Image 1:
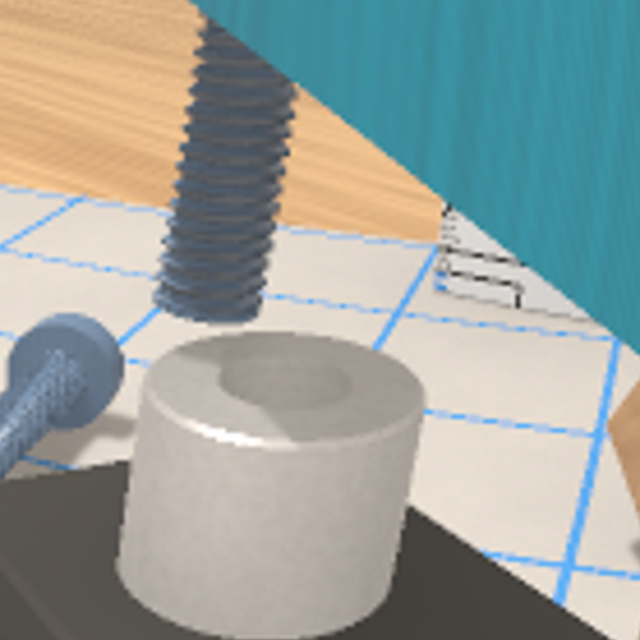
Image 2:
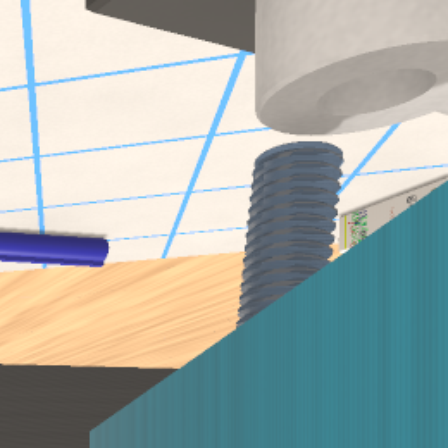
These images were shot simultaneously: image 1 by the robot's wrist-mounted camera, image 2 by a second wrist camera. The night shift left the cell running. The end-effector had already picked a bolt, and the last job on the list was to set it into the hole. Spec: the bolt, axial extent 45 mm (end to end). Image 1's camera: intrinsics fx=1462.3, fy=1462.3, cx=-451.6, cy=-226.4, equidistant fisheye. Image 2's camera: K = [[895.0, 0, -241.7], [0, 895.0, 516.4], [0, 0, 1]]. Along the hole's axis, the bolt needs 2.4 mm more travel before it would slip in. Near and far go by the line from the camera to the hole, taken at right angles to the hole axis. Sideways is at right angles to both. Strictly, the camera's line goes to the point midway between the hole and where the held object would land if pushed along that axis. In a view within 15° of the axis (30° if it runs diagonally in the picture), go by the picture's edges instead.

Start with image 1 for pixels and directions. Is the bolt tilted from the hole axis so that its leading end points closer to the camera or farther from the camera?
Closer

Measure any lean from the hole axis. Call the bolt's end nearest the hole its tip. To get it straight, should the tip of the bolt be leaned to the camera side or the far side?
Lean it 5° to the far side.

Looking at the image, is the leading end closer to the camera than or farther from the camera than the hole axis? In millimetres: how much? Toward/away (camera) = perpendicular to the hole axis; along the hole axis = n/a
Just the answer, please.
Farther, 6.3 mm

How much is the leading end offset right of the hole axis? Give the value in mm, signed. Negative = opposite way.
-6.1

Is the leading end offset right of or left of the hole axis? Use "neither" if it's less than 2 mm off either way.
Left

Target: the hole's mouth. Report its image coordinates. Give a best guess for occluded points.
(285, 381)

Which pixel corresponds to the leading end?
(205, 308)

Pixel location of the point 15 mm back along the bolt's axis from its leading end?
(243, 93)

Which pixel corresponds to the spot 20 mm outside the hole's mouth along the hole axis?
(317, 78)

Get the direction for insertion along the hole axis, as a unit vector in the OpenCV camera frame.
[0.00, 1.00, 0.00]

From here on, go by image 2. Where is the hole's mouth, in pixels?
(374, 93)

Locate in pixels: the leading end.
(298, 157)

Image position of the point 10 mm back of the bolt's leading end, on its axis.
(287, 255)

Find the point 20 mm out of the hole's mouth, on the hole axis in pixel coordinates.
(374, 313)

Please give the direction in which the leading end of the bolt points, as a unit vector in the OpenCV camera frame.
[0.12, -0.99, 0.02]

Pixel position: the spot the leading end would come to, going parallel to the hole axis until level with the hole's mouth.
(298, 133)

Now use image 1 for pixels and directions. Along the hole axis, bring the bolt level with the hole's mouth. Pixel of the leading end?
(201, 341)

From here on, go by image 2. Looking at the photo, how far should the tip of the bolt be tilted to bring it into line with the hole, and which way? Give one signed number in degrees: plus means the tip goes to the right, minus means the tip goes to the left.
-5°
